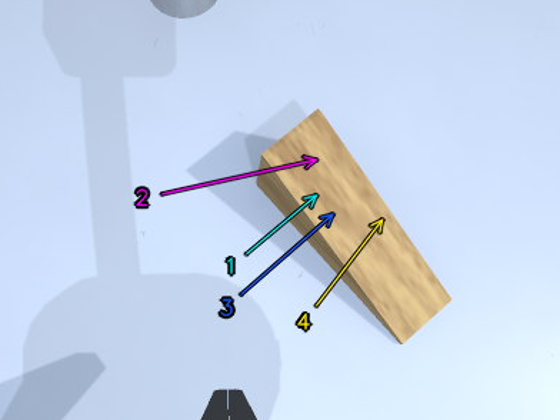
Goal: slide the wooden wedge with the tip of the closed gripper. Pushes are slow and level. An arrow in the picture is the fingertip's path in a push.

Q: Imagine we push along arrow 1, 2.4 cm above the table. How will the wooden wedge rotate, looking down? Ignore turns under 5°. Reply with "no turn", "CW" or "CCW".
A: CW
